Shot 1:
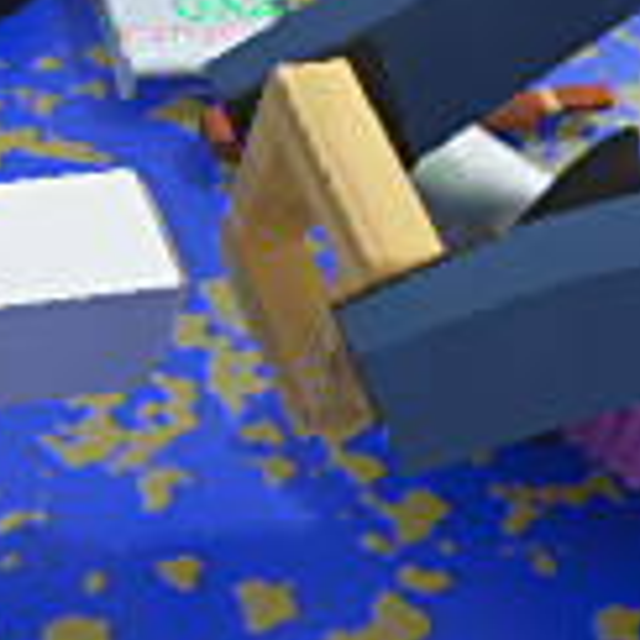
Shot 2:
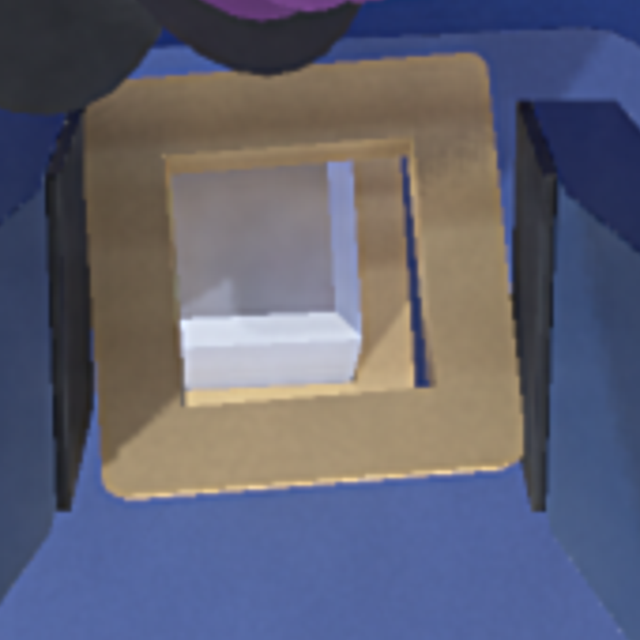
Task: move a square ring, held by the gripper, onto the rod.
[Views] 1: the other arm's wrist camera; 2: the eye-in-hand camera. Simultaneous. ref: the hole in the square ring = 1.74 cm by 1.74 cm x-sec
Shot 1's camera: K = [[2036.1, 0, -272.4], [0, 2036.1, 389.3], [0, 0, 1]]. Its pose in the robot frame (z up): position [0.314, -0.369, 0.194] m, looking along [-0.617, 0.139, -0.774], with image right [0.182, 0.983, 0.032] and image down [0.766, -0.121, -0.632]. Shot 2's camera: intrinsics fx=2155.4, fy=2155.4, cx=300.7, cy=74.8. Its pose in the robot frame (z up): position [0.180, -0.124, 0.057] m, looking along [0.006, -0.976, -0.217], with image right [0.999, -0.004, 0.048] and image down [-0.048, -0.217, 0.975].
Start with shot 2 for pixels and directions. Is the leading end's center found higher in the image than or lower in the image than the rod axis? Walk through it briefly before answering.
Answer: Leading end at (298, 283), rod at (249, 234)
Gap along the axis ≈ 11.7 mm
Pushed straight on, it lands at (299, 301)
Its miss has a component of 67.5 px toward the bottom of the picture
Scale that way ≈ 12.75 px/mm
Offset = 67.5 / 12.75 = 5.3 mm
So: lower
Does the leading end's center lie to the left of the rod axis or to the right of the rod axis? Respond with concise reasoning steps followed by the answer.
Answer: Leading end at (298, 283), rod at (249, 234)
Gap along the axis ≈ 11.7 mm
Pushed straight on, it lands at (299, 301)
Its miss has a component of 50.4 px to the right
Scale that way ≈ 12.8 px/mm
Offset = 50.4 / 12.8 = 3.9 mm
So: right
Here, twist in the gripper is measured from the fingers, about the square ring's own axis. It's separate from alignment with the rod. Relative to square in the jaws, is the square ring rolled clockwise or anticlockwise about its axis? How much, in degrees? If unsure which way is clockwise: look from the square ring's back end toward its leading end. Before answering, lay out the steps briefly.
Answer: Across its leading end, its midline runs from (100, 299) to (496, 267)
Square in the fingers, that would run from (100, 283) to (497, 283)
So it's rolled about 5° anticlockwise
So: 5° anticlockwise
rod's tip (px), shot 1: (158, 277)
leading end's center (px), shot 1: (284, 255)
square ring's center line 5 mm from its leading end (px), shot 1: (328, 249)
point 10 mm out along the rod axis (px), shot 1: (245, 266)
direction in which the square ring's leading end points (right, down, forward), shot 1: [-0.98, 0.12, -0.13]
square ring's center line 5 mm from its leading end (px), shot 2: (298, 274)
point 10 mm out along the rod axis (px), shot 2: (245, 214)
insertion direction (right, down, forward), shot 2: [0.00, 0.22, 0.98]
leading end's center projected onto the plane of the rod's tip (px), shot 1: (179, 267)
